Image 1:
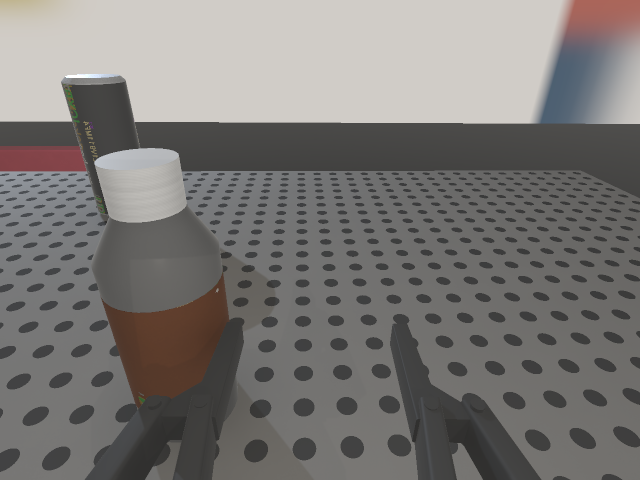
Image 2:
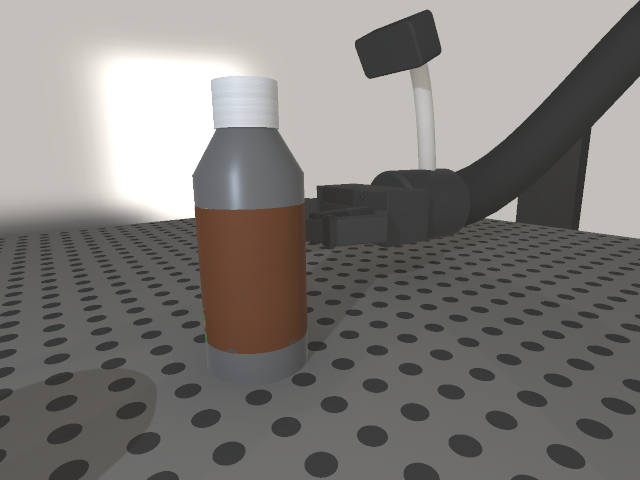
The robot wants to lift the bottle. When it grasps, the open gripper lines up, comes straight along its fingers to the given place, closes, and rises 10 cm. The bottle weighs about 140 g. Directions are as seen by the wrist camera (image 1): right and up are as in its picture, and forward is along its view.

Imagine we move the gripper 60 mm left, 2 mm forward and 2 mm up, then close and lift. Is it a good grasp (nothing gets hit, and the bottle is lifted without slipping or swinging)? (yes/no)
yes
